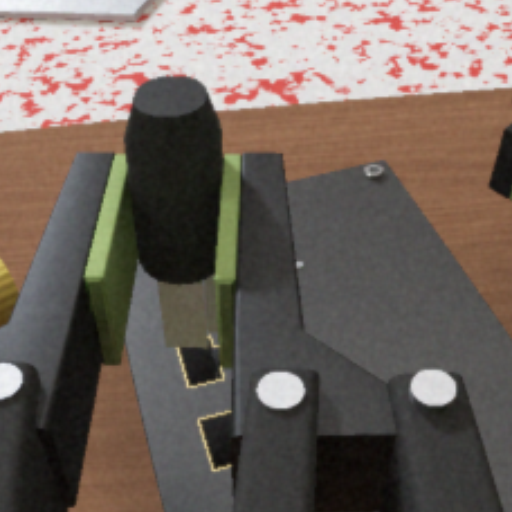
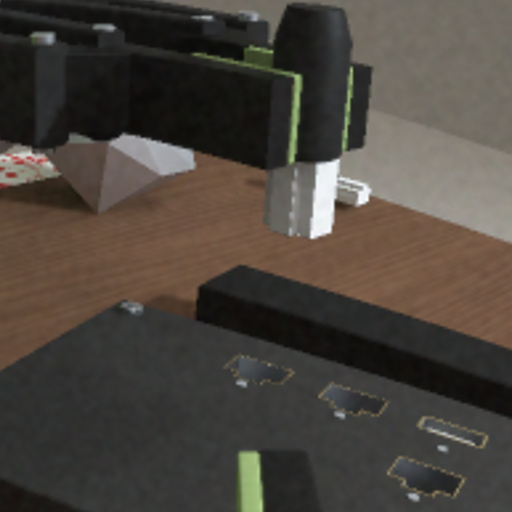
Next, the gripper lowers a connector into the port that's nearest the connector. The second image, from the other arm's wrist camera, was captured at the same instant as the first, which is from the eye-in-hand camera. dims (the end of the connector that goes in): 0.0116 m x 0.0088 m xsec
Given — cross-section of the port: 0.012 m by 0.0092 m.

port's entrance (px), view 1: (224, 439)
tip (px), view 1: (189, 321)
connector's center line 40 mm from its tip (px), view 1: (171, 113)
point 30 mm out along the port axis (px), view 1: (205, 333)
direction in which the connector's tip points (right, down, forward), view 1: [-0.01, 0.80, 0.60]
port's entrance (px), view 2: (259, 369)
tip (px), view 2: (296, 228)
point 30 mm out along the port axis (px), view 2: (278, 229)
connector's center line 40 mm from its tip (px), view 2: (314, 22)
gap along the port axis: 30.6 mm
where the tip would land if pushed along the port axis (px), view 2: (275, 370)
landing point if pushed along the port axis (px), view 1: (210, 431)

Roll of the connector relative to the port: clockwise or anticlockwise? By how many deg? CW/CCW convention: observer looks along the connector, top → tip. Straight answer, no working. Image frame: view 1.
clockwise, 16 deg

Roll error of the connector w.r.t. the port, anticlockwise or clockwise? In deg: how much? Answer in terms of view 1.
clockwise, 16 deg

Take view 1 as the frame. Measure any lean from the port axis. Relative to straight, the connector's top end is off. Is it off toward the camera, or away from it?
toward

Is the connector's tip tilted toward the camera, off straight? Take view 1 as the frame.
No.

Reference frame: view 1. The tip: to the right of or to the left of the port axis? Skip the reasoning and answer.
left

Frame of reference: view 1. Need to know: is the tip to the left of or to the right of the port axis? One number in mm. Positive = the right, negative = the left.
-2.3

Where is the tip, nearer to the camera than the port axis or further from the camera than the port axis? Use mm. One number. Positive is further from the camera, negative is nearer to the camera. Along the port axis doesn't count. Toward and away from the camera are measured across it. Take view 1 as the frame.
2.6

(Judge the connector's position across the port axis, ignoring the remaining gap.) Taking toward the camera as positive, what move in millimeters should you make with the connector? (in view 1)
2.6 mm

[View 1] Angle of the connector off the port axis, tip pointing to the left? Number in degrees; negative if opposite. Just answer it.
3

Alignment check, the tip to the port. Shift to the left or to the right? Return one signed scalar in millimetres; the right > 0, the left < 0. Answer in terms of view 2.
-3.3

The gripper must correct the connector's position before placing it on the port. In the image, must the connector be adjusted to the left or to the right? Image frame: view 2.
To the left
